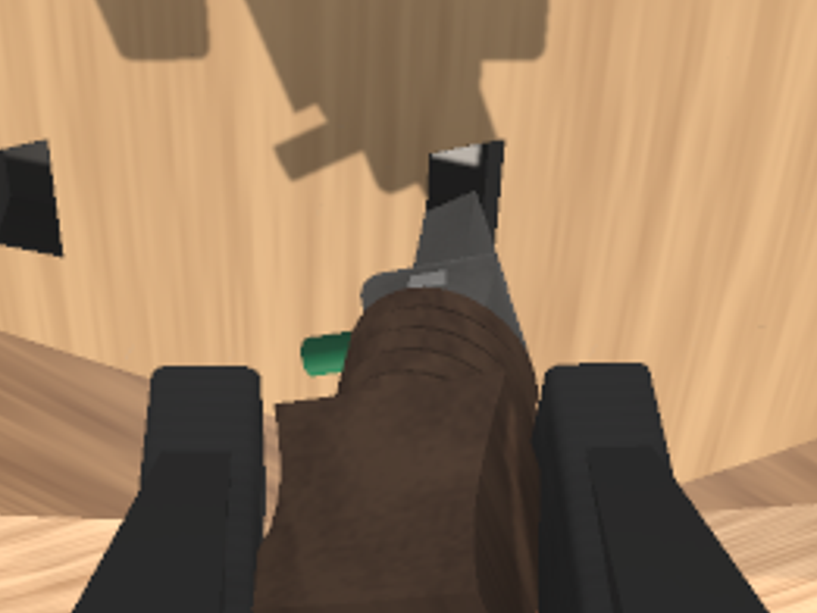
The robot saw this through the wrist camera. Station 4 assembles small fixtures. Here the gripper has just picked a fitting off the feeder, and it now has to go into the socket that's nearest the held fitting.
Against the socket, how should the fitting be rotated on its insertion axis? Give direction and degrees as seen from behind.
Clockwise 20°
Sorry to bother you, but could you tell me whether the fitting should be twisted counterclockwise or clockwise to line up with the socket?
Clockwise
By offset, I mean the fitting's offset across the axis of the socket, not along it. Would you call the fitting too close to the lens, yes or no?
No
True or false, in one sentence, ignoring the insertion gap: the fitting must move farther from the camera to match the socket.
False, it must not move farther from the camera.
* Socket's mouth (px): [463, 200]
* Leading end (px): [466, 243]
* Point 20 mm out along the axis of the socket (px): [483, 319]
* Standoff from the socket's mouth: 5 mm
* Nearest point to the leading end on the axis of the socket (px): [467, 227]
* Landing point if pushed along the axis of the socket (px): [461, 216]
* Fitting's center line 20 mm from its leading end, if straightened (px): [486, 371]
